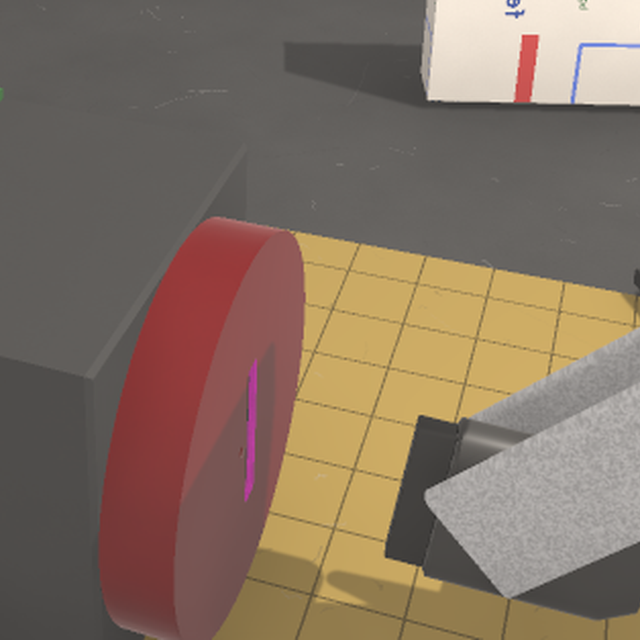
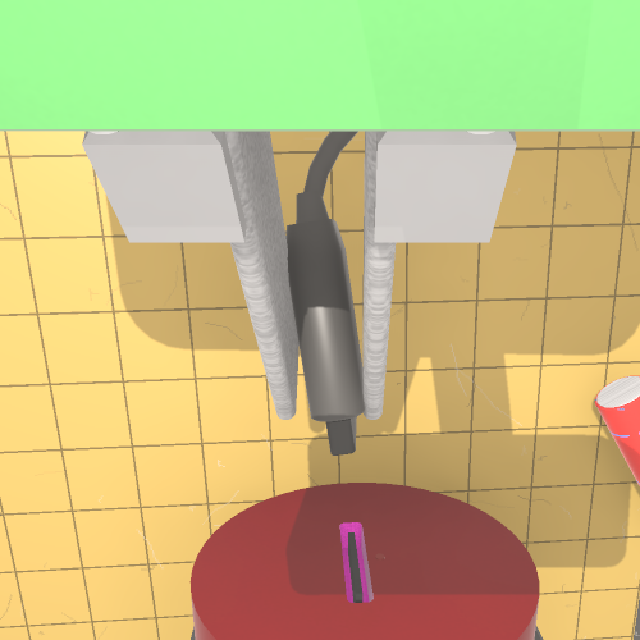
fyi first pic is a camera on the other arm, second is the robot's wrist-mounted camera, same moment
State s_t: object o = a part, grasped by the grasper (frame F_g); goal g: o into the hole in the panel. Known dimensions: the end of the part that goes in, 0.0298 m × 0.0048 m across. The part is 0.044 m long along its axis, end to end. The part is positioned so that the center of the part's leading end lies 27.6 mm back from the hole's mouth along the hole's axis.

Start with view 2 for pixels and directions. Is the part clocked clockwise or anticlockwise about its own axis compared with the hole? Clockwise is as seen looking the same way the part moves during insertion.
clockwise
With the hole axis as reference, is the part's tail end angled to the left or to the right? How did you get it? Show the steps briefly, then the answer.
Leading end at [345, 432]
30 mm back along its center line: [323, 293]
If it were straight, that would be at [345, 294]
The difference has a component of 22.0 px to the left
At about 4.96 px/mm, that's 22.0 / 4.96 = 4.4 mm
Its tail end leans asin(4.4 / 30) = 8° that way, so its leading end points to the right
Answer: left
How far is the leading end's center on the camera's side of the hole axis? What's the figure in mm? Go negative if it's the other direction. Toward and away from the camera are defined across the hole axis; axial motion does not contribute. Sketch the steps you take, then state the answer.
View 2: leading end at [345, 432], hole at [355, 558]
View 1: leading end at [401, 487], hole at [250, 431]
Let g be the gap along the axis, d the offset away from view 2's camera, and s the offset to the right in view 2
s ≈ -2.3 mm
In view 2 it looks 26.0 mm out along the axis: 0.83 g + 0.56 d + 0.01 s = 26.0
In view 1 it looks 2.9 mm across the axis (down is positive): 0.78 d + 0.62 s = 2.9
Solving: g = 27.6 mm, d = 5.5 mm
Answer: -5.5
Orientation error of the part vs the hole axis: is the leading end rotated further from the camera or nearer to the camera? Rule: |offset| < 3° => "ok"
nearer
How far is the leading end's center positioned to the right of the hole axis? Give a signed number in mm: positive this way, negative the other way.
-2.3
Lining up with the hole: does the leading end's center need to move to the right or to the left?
right
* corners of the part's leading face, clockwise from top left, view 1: [419, 411], [417, 428], [383, 560], [385, 541]
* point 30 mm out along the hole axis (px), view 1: [414, 473]
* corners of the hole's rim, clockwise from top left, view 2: [339, 522], [361, 522], [374, 602], [347, 603]
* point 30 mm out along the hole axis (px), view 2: [356, 432]
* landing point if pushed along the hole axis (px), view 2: [345, 544]
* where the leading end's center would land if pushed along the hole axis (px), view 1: [253, 449]
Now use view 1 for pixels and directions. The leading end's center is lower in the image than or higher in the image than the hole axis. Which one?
lower
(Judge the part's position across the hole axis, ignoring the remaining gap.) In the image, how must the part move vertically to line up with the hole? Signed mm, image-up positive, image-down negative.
+2.9 mm
